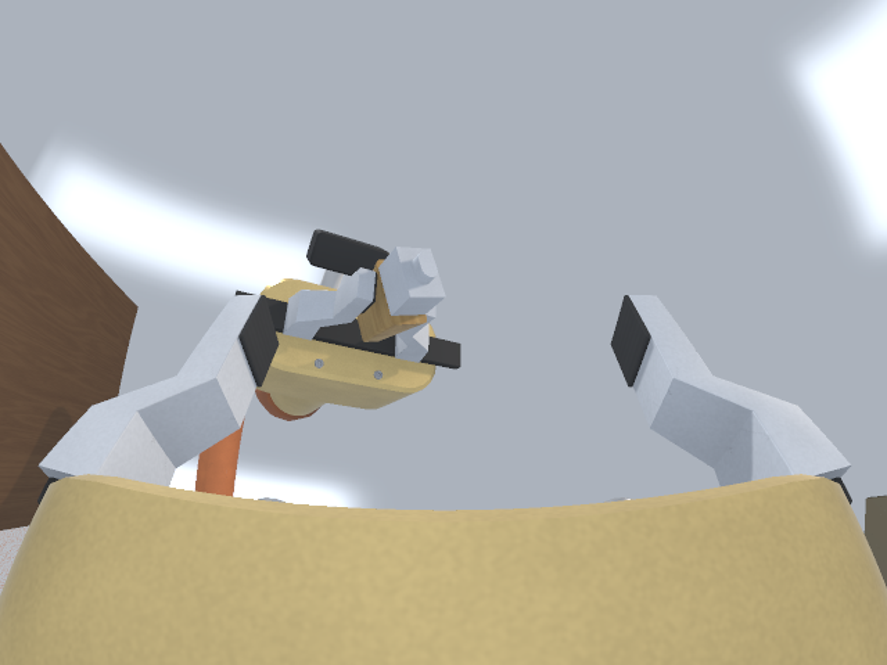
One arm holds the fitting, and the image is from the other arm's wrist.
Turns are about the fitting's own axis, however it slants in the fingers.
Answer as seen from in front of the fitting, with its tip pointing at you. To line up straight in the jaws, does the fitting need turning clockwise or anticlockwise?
Clockwise
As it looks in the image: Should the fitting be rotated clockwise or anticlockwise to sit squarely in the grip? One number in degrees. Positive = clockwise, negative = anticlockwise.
17
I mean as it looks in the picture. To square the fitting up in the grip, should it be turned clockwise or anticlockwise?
Clockwise
